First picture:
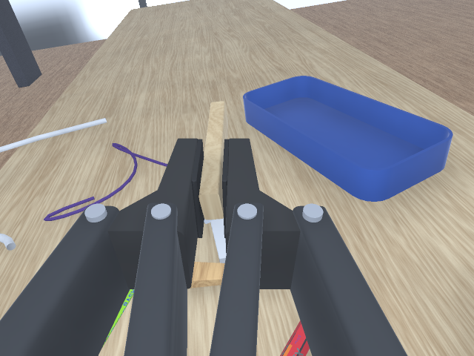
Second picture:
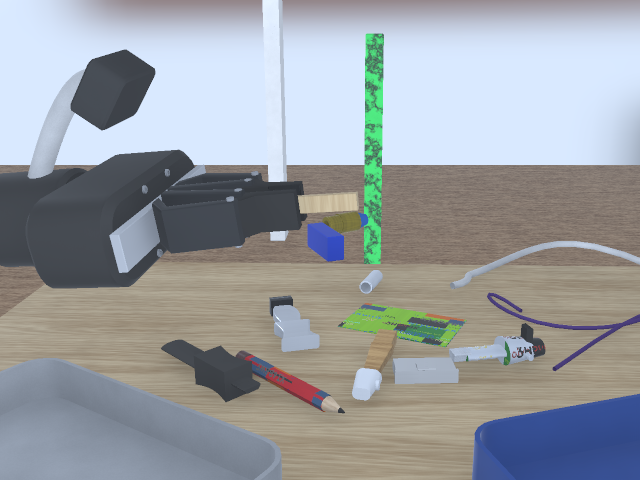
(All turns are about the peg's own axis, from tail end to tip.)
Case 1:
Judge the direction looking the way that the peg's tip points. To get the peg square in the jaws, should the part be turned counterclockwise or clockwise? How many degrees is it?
Clockwise, 7°
